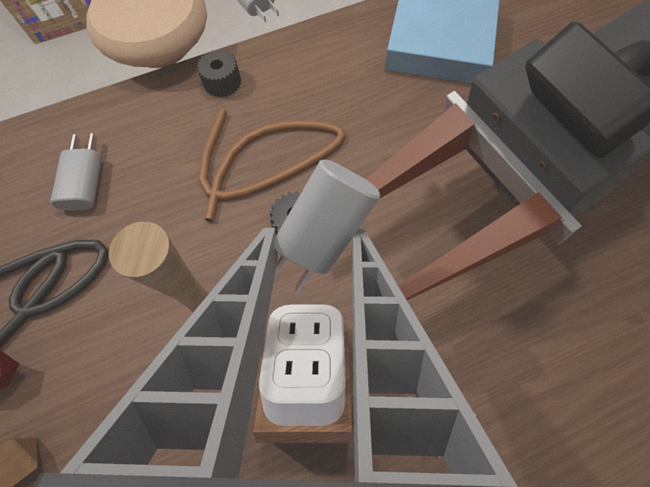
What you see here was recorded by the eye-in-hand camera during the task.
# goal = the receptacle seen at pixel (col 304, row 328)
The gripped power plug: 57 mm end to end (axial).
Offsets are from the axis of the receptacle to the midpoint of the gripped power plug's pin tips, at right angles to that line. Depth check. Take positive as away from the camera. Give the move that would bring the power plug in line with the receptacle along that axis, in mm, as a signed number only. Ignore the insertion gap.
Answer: +10

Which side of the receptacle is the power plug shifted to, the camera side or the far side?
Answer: The camera side, 10 mm.

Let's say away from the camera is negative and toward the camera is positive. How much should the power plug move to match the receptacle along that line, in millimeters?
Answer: -10 mm

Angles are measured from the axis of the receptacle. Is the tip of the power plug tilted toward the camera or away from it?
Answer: toward

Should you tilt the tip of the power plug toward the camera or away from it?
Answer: away

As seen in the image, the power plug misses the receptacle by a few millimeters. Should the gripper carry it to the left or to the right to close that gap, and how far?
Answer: To the right, 8 mm

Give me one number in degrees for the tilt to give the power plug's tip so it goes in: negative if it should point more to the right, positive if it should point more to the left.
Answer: -31°

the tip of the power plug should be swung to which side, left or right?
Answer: right
